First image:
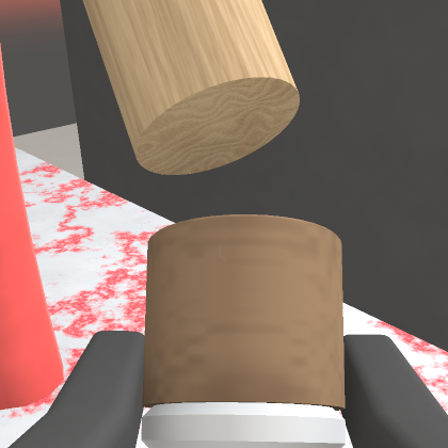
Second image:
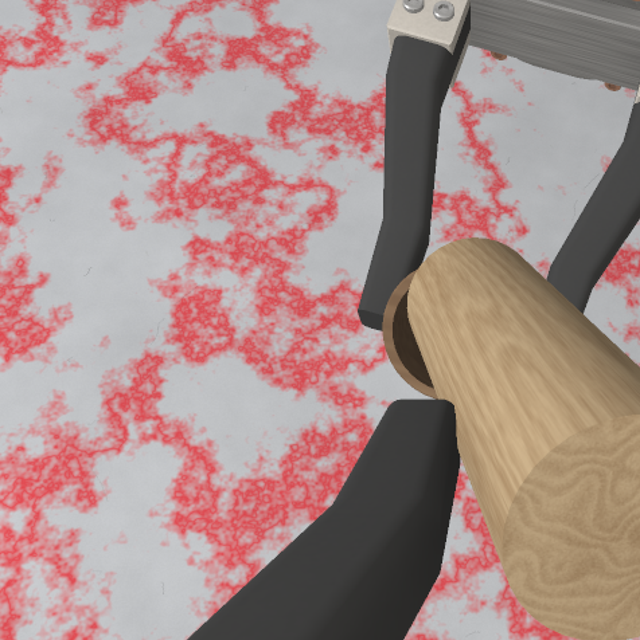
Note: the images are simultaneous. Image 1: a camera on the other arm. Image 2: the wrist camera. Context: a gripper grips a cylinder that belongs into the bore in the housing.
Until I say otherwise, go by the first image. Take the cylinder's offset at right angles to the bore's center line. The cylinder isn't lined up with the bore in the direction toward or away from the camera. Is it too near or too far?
Too near
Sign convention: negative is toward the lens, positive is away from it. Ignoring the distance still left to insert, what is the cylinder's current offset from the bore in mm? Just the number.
-10
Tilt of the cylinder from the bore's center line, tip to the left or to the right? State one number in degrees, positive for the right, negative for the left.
20
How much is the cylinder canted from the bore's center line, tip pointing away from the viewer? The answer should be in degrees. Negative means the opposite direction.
-1
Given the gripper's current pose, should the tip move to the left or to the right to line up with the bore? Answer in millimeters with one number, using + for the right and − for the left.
4
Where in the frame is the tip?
[218, 130]
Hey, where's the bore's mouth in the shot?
[243, 245]
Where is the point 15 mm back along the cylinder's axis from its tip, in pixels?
[186, 45]
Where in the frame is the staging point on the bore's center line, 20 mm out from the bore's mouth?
[244, 127]
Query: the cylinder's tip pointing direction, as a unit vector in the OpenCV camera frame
[0.32, 0.93, -0.20]
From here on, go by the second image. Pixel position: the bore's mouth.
[452, 333]
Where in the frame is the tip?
[474, 303]
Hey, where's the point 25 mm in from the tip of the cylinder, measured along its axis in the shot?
[500, 343]
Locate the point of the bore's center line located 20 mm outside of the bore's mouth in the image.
[434, 353]
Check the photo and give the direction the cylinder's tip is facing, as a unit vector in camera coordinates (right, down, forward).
[-0.23, -0.34, 0.91]
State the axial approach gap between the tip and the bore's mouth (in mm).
15
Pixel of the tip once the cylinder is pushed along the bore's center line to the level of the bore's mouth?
[484, 292]
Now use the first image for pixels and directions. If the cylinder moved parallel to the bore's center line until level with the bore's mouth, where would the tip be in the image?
[216, 224]
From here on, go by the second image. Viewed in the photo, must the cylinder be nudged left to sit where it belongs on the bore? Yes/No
Yes
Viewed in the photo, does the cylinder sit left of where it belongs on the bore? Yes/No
No
